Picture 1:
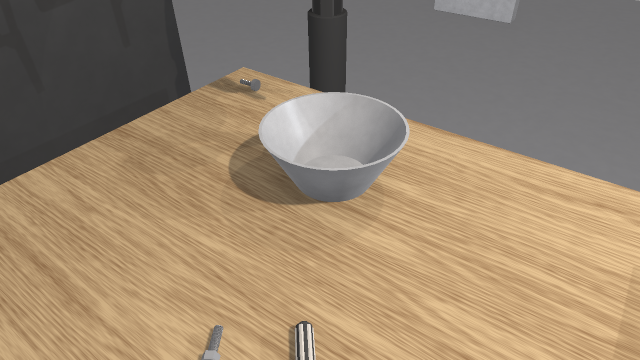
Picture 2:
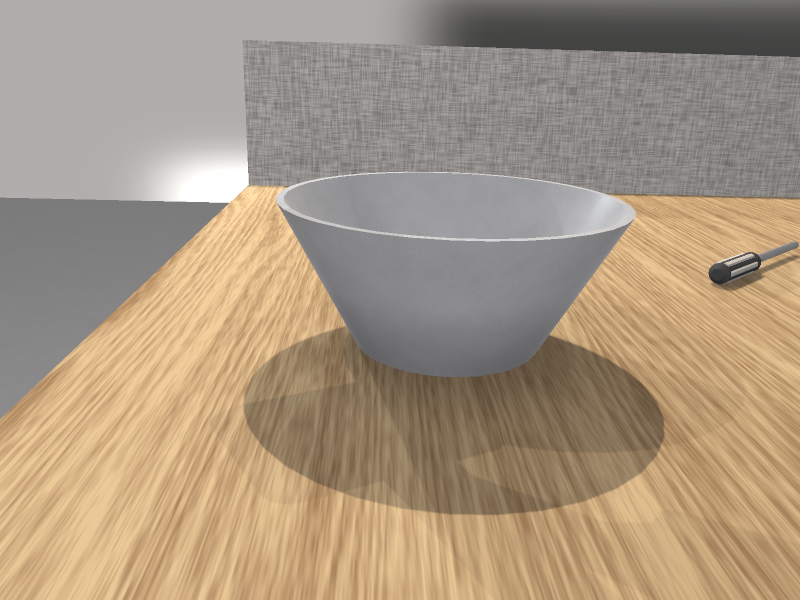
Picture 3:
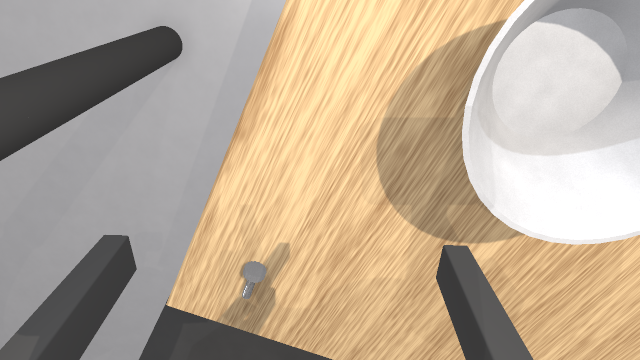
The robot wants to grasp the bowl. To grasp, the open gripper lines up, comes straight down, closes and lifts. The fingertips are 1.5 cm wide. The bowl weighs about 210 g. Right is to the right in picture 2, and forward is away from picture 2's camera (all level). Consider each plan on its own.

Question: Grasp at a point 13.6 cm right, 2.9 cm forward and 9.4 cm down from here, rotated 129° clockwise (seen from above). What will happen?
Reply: It swings in the fingers, since they grip too far from its center of mass.

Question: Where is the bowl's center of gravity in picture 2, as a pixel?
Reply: (448, 278)

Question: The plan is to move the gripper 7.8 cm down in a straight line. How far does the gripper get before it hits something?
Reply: All the way

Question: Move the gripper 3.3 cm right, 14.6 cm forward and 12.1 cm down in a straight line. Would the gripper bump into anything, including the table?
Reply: Yes.

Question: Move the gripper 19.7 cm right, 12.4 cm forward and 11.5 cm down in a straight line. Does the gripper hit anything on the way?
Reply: Yes.

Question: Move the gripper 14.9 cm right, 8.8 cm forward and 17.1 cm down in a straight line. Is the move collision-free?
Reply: No
